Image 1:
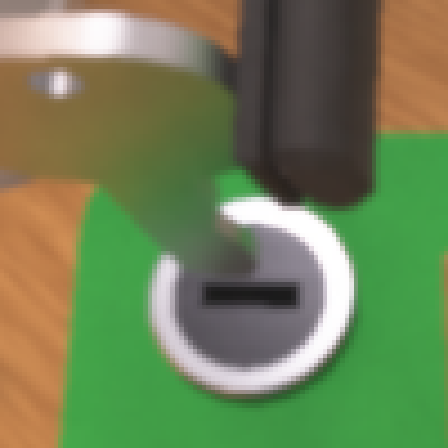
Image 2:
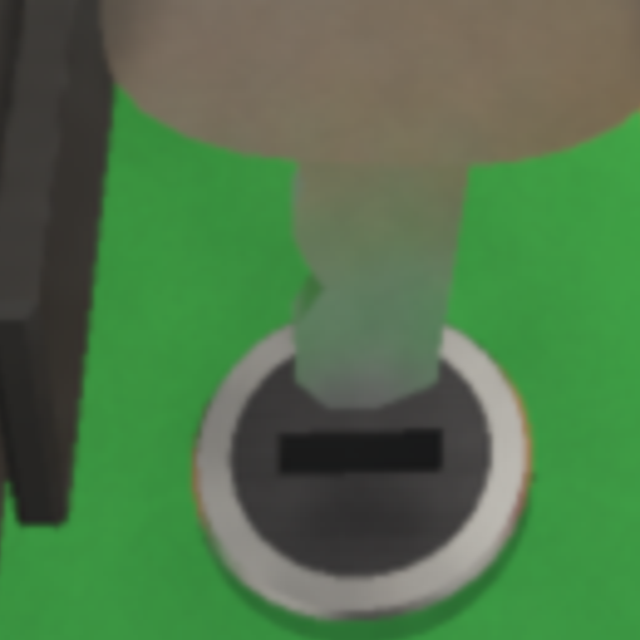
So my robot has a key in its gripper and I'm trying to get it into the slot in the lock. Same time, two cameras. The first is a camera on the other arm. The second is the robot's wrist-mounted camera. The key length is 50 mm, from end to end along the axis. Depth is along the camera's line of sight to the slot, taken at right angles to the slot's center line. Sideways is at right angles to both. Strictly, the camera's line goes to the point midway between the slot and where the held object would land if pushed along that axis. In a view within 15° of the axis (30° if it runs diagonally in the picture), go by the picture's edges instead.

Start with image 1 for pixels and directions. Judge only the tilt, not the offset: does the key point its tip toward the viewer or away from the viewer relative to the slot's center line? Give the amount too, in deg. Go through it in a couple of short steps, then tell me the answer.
Tip at (236, 267)
50 mm back along its center line: (33, 37)
If it were straight, that would be at (106, 39)
The difference has a component of 38.5 px away from the viewer
At about 12.49 px/mm, that's 38.5 / 12.49 = 3.1 mm
Its tail end leans asin(3.1 / 50) = 4° that way, so its tip points toward the viewer
Final answer: toward, 4°
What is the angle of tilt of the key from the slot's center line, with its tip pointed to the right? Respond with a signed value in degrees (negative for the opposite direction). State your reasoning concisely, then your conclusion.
Tip at (236, 267)
50 mm back along its center line: (33, 37)
If it were straight, that would be at (106, 39)
The difference has a component of 62.5 px to the left
At about 14.07 px/mm, that's 62.5 / 14.07 = 4.4 mm
Its tail end leans asin(4.4 / 50) = 5° that way, so its tip points to the right
Final answer: 5
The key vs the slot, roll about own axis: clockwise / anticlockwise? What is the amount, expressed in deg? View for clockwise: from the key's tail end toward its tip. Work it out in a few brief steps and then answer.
Across its tip, its midline runs from (222, 267) to (250, 266)
Matched to the slot, that would run from (222, 267) to (250, 266)
So it's rolled about 0°
Final answer: 0°
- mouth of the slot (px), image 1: (250, 294)
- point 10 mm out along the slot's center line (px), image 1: (230, 259)
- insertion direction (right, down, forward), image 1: [0.03, 0.33, 0.94]
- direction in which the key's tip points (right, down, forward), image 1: [0.14, 0.33, 0.93]
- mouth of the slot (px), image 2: (361, 452)
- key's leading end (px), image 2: (351, 390)
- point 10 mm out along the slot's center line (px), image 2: (350, 365)
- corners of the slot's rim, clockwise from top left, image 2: (279, 433), (443, 428), (444, 471), (277, 475)
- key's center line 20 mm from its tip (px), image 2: (371, 194)
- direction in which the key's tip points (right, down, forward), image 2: [-0.09, 0.66, 0.74]
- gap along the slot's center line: 7.5 mm
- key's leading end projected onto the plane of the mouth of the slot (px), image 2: (359, 454)
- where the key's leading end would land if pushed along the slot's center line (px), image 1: (252, 293)
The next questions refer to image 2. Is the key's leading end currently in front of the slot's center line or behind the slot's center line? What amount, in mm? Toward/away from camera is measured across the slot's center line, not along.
in front, 0.1 mm
